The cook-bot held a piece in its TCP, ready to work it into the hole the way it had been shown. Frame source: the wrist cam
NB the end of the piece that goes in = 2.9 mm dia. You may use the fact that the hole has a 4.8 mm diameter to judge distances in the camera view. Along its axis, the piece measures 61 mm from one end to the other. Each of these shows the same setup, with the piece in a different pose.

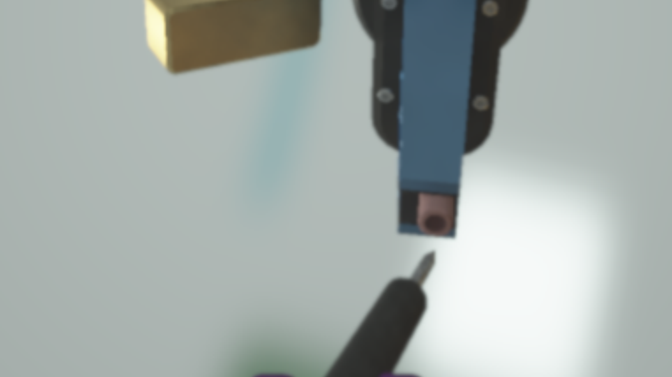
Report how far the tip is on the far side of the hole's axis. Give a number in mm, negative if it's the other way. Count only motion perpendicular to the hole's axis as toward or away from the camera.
0.0

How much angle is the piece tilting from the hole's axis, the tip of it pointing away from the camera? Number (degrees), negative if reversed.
13

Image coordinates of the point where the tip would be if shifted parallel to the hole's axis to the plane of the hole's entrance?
(435, 223)

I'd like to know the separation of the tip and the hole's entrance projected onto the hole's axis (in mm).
8.9

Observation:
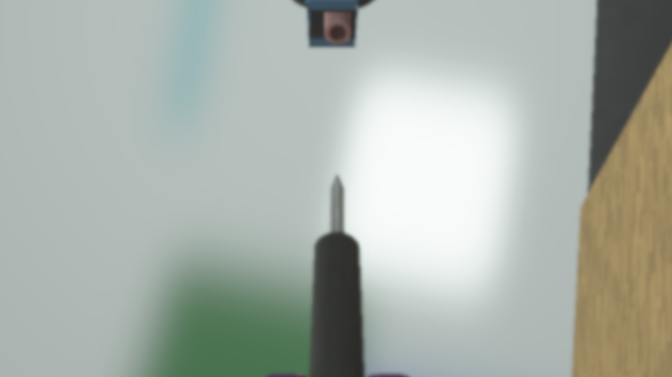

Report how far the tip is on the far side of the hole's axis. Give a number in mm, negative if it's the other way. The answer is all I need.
-0.3

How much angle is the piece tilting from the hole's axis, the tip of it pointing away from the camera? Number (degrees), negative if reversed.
1

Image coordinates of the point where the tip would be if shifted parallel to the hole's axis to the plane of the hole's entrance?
(337, 32)

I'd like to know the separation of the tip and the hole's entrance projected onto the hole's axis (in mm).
58.8

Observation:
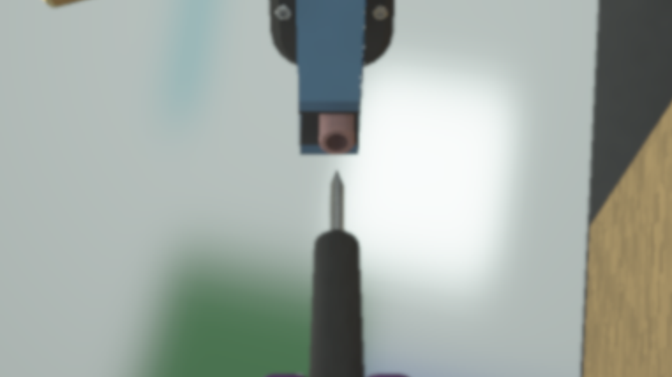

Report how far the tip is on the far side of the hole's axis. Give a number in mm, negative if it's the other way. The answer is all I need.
0.0

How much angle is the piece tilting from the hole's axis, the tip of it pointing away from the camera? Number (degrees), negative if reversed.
0

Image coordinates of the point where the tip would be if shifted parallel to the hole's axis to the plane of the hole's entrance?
(336, 142)

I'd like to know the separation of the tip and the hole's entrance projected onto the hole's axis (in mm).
9.0

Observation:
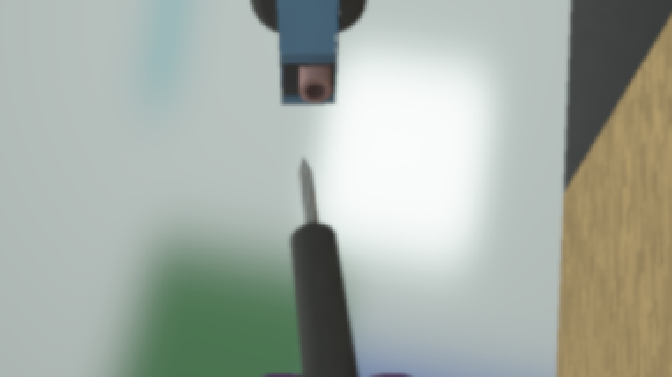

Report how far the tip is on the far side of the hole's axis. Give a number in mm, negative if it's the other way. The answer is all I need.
-3.6

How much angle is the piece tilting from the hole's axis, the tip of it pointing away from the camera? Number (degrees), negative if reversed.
-3

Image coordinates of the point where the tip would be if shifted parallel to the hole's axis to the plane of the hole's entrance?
(303, 79)

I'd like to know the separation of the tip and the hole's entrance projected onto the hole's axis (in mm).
27.3

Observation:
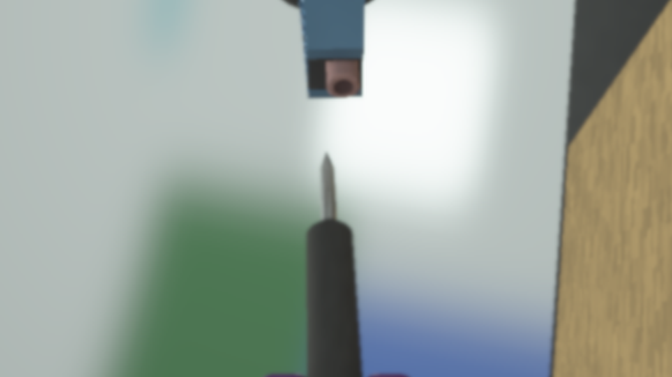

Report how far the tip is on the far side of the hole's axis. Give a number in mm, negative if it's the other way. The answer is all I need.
-3.5

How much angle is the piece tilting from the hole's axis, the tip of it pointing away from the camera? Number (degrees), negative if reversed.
0

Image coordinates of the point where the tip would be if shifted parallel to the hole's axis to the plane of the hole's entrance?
(324, 76)

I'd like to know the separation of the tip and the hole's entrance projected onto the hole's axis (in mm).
23.8

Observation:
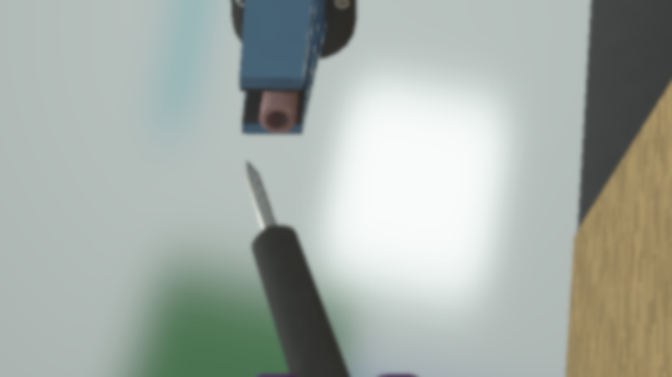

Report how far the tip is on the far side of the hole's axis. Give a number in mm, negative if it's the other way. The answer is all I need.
1.9

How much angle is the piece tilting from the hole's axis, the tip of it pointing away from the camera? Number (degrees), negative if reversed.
-4

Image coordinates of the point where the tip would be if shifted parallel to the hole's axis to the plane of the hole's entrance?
(253, 124)

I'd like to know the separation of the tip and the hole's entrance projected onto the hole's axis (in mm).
11.9

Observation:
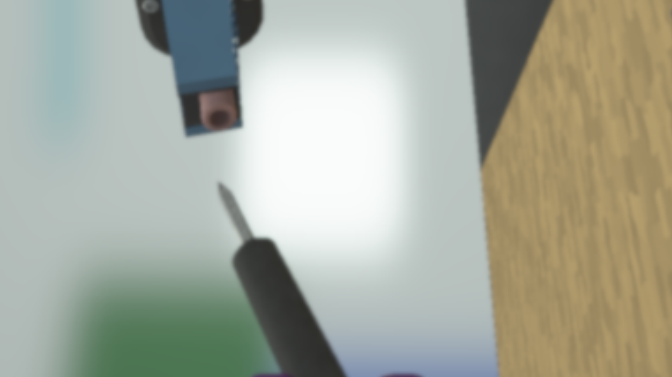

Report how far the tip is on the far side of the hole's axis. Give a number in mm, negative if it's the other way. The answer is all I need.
0.1

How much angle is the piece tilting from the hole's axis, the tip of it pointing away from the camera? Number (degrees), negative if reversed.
-1

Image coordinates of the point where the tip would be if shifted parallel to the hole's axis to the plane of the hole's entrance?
(211, 120)

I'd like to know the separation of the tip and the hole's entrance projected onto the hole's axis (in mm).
20.0

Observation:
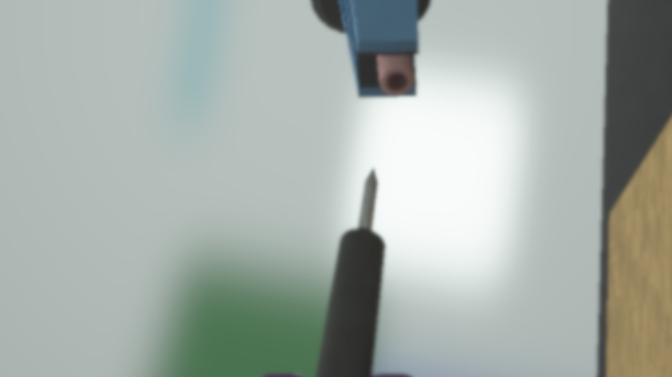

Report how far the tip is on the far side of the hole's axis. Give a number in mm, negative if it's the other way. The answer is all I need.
8.1

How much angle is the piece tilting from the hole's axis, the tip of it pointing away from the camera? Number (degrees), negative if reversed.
-1

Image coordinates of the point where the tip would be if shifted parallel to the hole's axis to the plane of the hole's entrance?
(370, 115)

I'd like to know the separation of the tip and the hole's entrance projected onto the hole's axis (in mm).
17.6
